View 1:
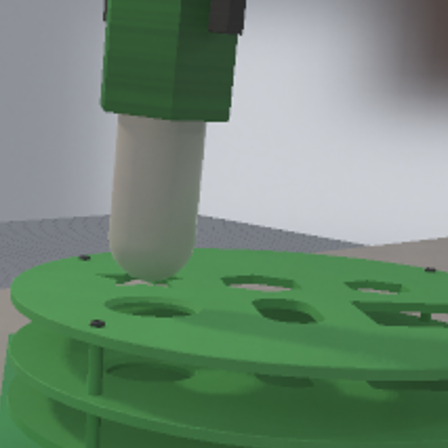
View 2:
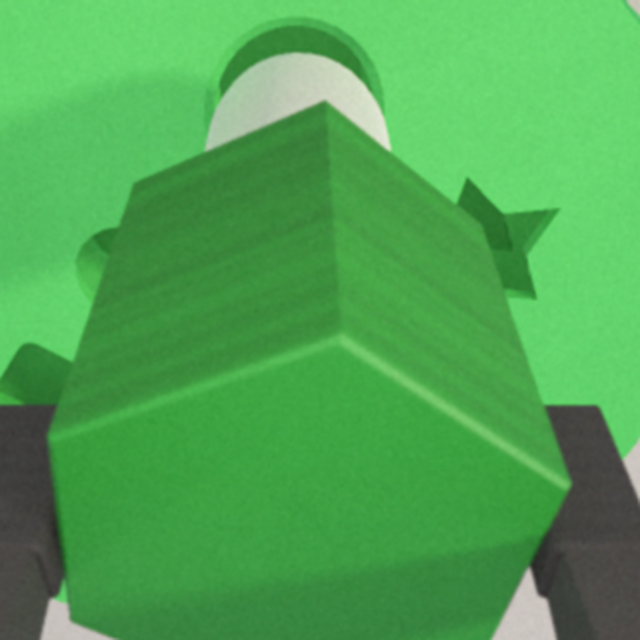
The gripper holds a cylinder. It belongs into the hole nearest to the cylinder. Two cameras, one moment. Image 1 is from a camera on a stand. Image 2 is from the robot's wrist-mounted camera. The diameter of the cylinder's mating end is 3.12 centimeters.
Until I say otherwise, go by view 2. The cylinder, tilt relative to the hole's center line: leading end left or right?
Right
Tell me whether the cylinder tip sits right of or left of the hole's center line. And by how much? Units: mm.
Right, 1 mm
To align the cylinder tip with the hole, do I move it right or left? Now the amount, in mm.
Left, 1 mm
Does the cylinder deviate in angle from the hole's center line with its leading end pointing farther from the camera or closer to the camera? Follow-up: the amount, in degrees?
Farther, 0.5°
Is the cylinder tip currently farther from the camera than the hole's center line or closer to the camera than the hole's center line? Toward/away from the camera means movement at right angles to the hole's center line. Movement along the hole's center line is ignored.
Closer
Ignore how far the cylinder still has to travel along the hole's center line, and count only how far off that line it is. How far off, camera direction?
3 mm too close to the camera.
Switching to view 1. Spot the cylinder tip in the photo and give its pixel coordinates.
(148, 279)
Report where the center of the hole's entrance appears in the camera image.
(153, 306)
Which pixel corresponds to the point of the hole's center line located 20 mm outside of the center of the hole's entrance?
(155, 252)
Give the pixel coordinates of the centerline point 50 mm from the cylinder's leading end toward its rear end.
(160, 141)
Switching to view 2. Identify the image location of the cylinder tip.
(298, 120)
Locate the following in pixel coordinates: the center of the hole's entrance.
(294, 116)
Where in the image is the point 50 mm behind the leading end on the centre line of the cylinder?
(297, 254)
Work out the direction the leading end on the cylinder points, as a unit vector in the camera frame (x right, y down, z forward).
[0.00, -0.69, 0.72]
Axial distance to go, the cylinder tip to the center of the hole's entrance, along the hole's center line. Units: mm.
10 mm
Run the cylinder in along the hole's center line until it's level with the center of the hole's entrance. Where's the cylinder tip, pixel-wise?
(295, 101)
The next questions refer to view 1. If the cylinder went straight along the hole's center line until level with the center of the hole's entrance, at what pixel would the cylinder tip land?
(146, 307)
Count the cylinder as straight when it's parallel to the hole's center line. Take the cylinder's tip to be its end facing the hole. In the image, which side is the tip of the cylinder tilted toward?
Left
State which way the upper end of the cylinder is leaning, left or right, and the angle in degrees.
Right, 2.0 degrees
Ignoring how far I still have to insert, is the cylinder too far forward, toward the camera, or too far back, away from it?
It's too far forward.
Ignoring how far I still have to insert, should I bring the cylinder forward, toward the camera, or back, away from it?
I should bring it back.
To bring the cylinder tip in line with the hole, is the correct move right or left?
Right
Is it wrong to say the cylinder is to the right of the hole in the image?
Yes
